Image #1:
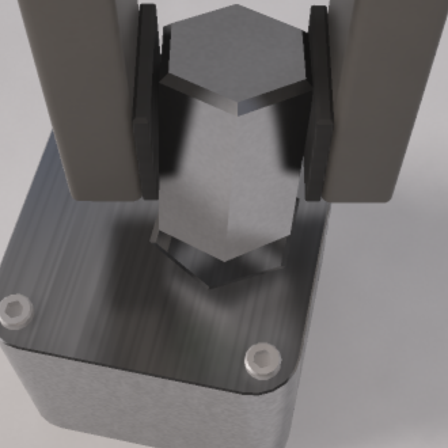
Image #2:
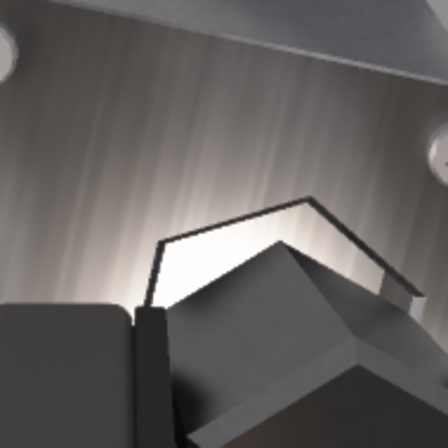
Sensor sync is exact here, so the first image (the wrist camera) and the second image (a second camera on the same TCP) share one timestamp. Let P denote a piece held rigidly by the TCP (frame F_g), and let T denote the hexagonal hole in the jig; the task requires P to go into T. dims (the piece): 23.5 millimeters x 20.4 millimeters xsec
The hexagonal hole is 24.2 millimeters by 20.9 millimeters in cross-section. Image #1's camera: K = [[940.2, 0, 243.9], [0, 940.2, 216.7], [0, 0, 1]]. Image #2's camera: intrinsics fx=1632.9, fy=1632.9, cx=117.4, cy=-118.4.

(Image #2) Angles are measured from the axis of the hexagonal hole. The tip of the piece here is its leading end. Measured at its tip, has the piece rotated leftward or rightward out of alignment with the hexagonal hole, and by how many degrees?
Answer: Leftward, 6°
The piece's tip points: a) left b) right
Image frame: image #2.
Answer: a
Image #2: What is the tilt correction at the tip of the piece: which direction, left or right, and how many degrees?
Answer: Right, 6°
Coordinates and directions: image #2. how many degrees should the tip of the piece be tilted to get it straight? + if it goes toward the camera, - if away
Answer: +10°
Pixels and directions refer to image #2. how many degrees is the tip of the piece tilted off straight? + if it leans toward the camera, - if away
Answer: -10°
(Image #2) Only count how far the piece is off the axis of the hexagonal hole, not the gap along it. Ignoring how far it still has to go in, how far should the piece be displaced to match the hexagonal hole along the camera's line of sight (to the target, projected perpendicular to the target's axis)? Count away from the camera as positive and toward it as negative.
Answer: -1 mm
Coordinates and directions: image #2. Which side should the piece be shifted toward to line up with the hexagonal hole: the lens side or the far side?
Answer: the lens side
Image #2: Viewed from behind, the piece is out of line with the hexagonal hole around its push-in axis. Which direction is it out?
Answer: Counterclockwise
